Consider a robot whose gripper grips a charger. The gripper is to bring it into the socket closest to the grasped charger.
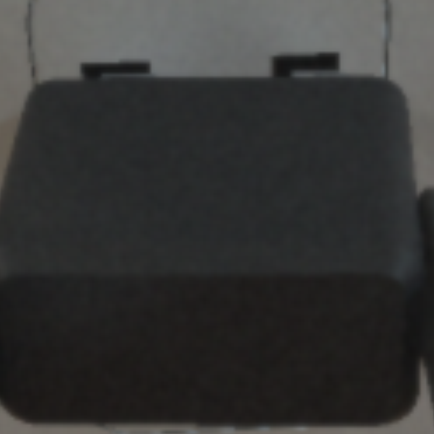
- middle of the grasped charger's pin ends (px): x=224, y=85
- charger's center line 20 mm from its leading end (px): x=216, y=180
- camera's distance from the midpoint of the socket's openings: 18.4 cm
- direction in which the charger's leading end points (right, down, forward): [0.04, -0.61, 0.79]
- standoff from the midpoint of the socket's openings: 1.3 mm
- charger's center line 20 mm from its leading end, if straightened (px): x=232, y=183
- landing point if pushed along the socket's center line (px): x=224, y=79
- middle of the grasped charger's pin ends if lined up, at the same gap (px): x=211, y=85
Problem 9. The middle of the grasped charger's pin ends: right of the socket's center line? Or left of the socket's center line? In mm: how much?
1.5 mm right
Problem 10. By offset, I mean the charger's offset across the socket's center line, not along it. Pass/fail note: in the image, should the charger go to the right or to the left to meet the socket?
To the left
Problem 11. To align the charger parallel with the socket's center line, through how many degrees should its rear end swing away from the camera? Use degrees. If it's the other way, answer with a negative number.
1
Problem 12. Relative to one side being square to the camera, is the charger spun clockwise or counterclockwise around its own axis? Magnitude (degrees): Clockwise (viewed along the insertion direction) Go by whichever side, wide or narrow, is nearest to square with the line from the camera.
6° counterclockwise
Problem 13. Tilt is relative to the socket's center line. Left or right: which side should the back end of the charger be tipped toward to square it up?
Right
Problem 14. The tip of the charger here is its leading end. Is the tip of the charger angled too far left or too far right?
Too far right
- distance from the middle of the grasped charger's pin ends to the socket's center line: 1.5 mm
